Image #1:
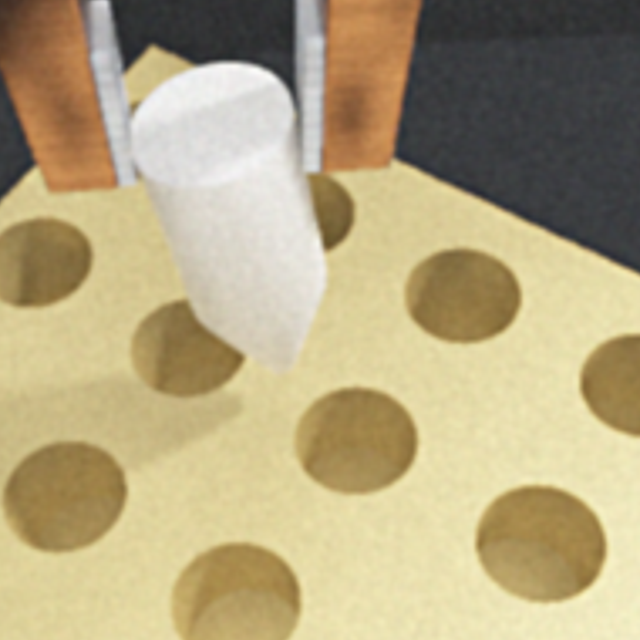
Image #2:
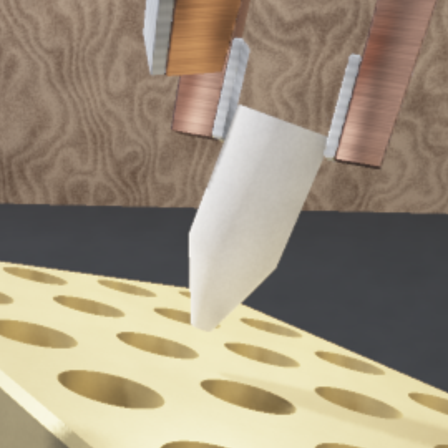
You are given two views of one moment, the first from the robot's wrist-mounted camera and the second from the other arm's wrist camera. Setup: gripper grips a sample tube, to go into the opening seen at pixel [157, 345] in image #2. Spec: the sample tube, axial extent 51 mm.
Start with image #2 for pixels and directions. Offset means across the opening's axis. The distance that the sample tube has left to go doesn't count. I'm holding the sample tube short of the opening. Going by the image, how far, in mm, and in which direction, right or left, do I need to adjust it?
9.9 mm, left

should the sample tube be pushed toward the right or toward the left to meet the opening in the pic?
toward the left

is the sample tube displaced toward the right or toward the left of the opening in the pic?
toward the right

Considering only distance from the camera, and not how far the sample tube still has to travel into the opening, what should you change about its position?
Move it farther from the camera

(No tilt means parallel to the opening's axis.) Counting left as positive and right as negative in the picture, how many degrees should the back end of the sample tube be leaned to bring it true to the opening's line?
6°

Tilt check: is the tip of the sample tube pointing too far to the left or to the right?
left

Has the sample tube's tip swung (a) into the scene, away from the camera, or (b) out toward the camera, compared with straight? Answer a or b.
a

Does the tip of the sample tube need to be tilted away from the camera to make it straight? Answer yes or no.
no

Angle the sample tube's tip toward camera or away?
toward
